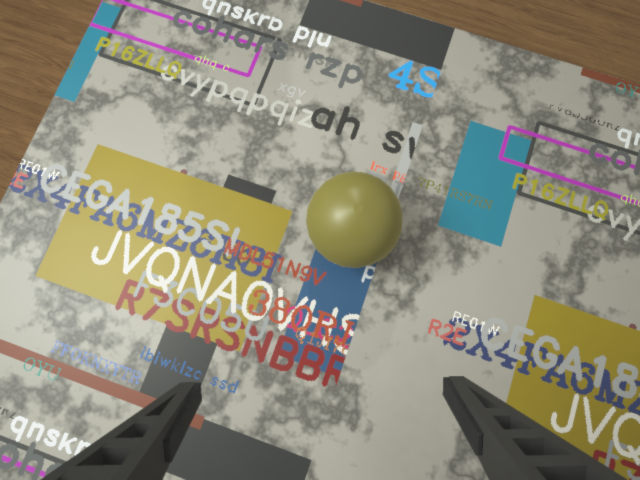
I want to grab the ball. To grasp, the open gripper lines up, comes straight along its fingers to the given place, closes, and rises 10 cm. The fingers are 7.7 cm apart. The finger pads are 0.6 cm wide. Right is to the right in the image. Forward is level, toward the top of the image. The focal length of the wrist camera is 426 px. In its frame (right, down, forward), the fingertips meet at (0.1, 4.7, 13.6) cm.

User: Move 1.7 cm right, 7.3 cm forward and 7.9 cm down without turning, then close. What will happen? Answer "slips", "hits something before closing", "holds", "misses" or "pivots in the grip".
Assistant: holds

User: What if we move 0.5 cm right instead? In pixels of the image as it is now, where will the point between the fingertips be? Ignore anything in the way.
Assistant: (339, 388)

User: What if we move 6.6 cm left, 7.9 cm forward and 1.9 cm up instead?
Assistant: (109, 129)

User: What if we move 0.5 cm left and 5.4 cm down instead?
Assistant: (311, 368)

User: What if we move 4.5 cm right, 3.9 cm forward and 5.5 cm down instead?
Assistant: (418, 281)

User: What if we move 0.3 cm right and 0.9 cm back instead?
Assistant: (331, 416)

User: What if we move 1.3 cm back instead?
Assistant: (322, 430)

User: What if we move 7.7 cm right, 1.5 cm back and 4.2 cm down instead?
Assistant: (510, 409)

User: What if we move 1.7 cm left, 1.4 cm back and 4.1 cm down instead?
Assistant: (281, 406)
